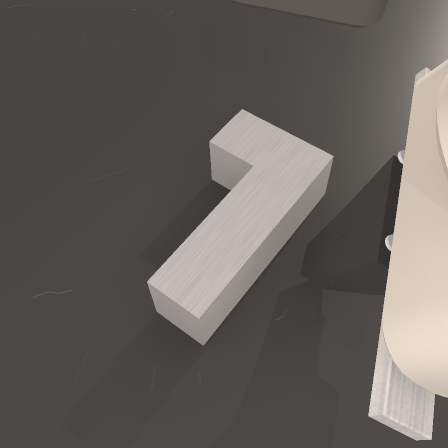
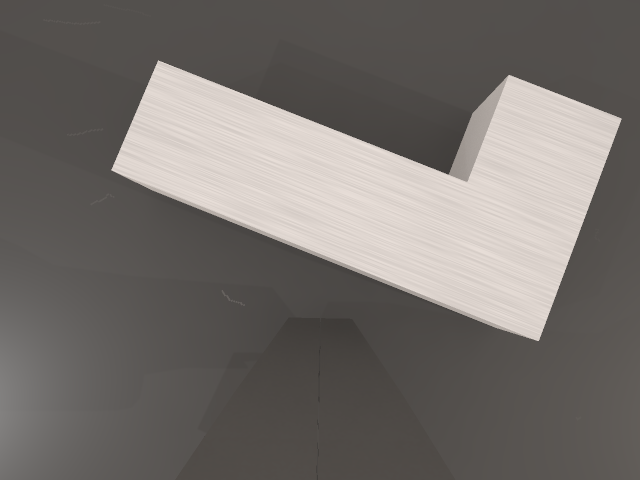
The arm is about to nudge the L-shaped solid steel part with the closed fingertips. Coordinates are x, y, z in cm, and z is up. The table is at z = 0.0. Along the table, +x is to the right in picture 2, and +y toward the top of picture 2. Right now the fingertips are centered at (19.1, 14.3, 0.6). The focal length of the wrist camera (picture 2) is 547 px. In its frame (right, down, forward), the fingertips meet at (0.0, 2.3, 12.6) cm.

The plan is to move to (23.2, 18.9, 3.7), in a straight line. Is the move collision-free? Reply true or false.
false

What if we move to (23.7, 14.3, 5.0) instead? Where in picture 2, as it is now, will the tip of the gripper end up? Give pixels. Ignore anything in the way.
(629, 376)

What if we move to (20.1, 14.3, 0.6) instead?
(364, 343)
